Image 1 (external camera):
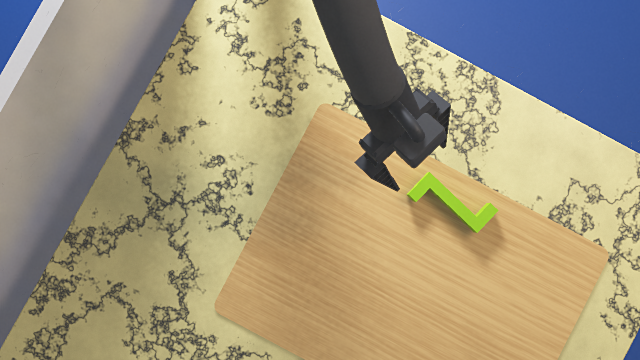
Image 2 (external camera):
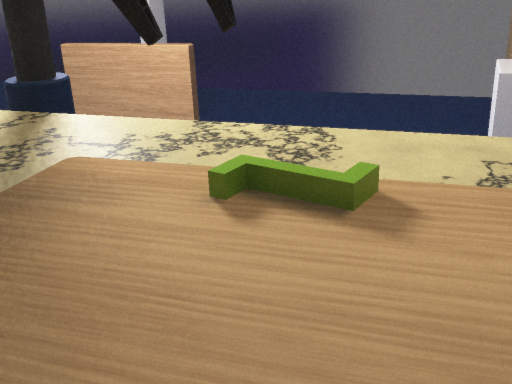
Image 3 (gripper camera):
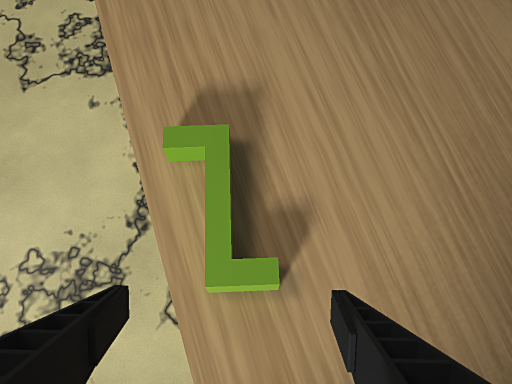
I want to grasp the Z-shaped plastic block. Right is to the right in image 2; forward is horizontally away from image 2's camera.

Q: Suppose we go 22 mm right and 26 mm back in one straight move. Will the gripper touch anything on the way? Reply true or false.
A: false
